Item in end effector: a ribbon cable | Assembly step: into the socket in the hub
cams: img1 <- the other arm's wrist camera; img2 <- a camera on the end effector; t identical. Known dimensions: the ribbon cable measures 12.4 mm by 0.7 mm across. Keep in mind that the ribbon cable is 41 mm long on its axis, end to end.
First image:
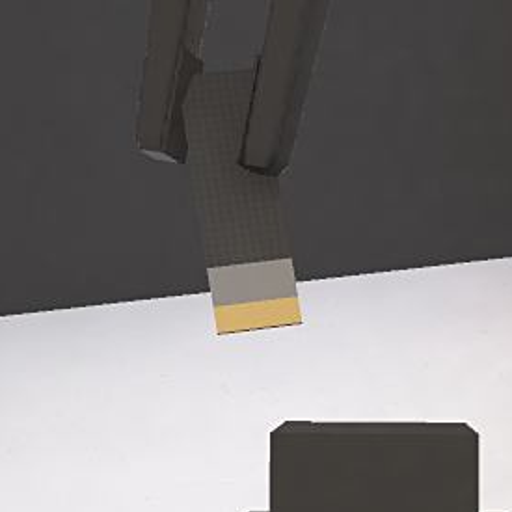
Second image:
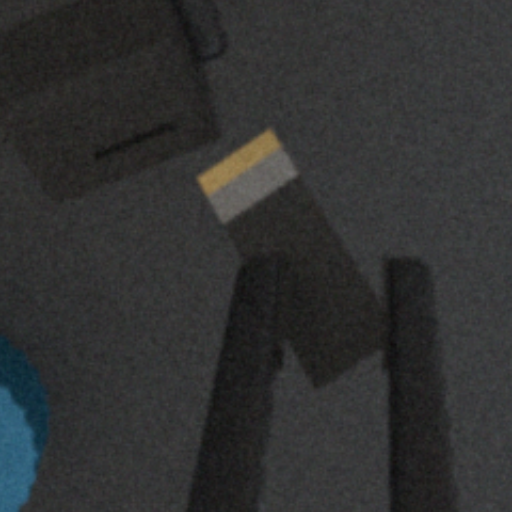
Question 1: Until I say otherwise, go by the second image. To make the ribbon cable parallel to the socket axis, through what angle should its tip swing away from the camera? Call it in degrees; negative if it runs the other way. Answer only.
4.2

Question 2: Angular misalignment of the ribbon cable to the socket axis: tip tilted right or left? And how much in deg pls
Left, 12.0°

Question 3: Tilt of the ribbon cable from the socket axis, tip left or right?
Left

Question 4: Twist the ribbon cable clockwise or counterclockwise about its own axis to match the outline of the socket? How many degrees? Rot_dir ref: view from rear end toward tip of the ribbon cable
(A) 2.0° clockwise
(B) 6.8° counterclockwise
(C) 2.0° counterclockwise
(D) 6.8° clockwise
D

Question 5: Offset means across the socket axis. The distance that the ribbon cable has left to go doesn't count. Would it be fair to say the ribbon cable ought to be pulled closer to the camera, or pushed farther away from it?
pushed

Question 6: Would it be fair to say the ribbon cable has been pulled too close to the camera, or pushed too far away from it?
pulled

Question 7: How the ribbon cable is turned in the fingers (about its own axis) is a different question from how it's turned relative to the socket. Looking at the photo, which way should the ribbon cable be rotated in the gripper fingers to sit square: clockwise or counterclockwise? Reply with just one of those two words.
clockwise

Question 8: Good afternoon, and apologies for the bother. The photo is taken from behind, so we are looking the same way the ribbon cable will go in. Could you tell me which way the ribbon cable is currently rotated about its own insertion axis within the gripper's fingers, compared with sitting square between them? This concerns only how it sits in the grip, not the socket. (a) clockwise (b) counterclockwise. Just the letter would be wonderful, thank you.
b
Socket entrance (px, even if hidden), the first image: [359, 432]
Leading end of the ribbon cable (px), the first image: [260, 328]
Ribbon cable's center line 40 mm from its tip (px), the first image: [219, 78]
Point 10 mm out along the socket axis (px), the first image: [360, 364]
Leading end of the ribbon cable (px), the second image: [234, 155]
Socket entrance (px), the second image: [136, 141]
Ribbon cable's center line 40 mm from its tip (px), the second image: [354, 357]
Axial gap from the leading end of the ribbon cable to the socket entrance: 14.7 mm
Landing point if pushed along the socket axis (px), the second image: [219, 95]
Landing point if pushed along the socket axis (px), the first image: [258, 429]
